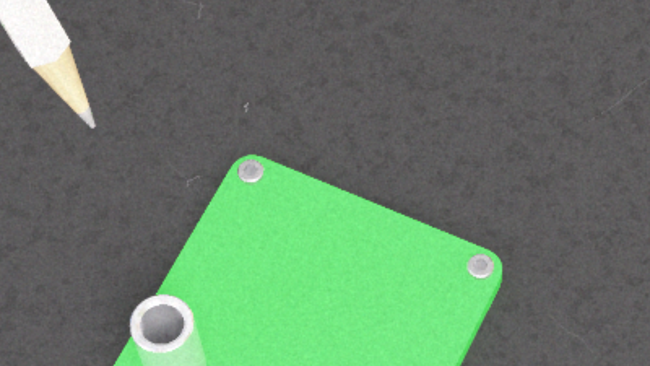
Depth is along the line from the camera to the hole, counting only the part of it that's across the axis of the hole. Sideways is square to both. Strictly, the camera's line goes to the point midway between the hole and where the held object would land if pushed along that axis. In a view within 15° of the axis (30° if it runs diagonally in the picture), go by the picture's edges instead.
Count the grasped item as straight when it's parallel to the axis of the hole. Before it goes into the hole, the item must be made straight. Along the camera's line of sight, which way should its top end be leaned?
Toward the camera
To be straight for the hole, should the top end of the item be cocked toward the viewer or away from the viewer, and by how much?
Toward the viewer, 20°
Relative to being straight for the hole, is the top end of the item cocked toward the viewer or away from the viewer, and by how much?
Away from the viewer, 20°
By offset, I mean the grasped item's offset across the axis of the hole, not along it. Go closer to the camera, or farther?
Closer.
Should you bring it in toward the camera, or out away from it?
In toward the camera
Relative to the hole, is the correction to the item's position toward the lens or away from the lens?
Toward the lens
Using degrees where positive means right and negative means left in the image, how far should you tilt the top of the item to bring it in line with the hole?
10°
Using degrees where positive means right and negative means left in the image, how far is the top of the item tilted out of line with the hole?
-10°
